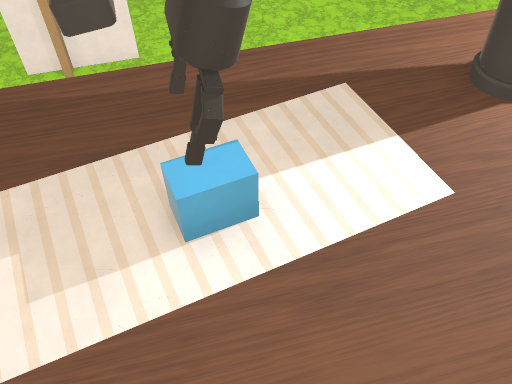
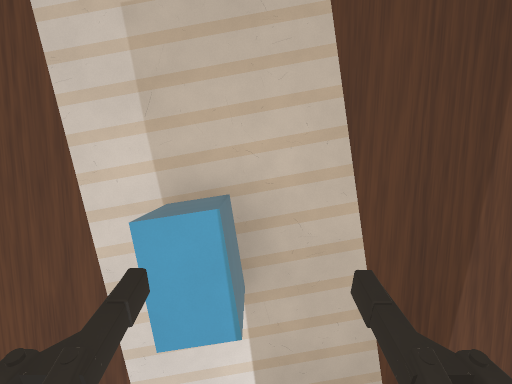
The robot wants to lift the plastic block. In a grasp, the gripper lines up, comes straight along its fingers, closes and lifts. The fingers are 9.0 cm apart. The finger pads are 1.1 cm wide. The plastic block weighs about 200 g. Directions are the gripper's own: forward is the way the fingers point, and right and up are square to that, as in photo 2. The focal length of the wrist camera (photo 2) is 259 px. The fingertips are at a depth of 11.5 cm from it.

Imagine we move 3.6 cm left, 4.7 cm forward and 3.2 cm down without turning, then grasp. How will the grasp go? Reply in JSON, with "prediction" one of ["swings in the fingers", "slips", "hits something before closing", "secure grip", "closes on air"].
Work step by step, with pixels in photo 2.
Open fingertips: (126, 270) and (264, 271)
Their height above the table: 3.3 cm
Way in: clear.
The fingers overlap it by 3.1 cm from their tips.
Width at the pads: 5.0 cm
Once gripped, the pads press on it about 5° from head-on.
Weight: about 200 g
Center of mass: (198, 261)
The pads can hold that.
Answer: {"prediction": "secure grip"}

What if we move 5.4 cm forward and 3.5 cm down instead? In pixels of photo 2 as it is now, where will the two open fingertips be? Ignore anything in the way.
(185, 267) and (316, 268)

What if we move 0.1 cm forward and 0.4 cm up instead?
(148, 270) and (352, 272)
